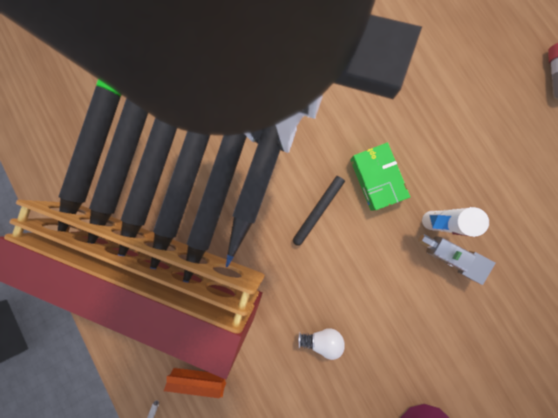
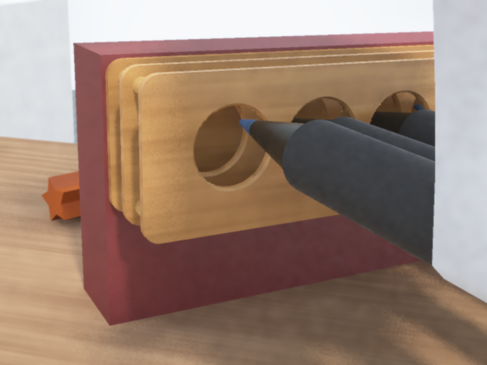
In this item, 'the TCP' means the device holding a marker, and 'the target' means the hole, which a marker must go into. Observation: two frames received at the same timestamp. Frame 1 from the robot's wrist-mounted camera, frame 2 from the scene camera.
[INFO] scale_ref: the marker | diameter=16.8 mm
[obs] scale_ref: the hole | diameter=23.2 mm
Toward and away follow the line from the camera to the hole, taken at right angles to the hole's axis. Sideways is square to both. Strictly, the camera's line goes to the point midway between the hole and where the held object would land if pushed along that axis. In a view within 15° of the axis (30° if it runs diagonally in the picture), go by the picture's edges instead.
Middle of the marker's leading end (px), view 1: (226, 267)
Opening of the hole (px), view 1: (227, 270)
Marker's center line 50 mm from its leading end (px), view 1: (249, 201)
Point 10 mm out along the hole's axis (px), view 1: (232, 257)
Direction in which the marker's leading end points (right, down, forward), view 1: [-0.33, 0.94, 0.00]
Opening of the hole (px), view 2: (233, 148)
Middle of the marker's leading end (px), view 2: (242, 122)
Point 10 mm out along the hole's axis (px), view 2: (251, 157)
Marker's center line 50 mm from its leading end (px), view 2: (350, 173)
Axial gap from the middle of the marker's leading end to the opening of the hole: 5 mm
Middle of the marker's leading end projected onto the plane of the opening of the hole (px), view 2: (234, 118)
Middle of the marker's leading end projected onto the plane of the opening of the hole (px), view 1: (224, 273)

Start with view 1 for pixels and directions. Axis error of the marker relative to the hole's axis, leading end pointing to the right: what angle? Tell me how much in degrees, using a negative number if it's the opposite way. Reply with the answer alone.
-1

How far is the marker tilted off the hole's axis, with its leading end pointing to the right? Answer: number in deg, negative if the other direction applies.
-1

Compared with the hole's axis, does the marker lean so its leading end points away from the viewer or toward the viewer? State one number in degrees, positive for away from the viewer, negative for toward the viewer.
0

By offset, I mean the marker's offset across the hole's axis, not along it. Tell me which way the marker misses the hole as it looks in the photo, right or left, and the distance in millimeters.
Left, 2 millimeters

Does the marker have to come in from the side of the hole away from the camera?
No

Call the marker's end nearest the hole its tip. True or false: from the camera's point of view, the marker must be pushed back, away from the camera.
True

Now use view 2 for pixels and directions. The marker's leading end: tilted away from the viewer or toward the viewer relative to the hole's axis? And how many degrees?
Away, 1 degree
